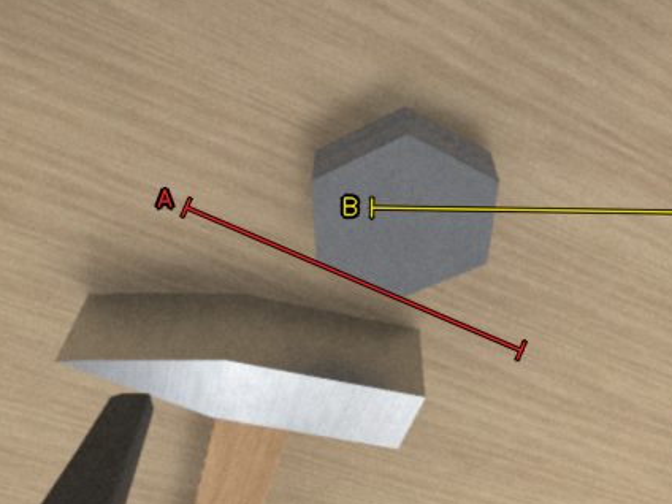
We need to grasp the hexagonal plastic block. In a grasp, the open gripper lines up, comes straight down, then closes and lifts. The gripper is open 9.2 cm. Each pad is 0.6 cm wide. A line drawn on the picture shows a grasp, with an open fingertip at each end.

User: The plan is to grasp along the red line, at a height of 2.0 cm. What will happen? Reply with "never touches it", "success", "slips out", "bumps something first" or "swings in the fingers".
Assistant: never touches it
